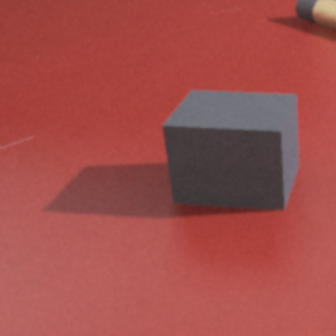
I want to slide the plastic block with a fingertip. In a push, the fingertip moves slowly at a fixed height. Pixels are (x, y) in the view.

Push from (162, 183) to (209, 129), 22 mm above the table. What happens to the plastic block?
It slides, and turns clockwise by about 35° (seen from above).
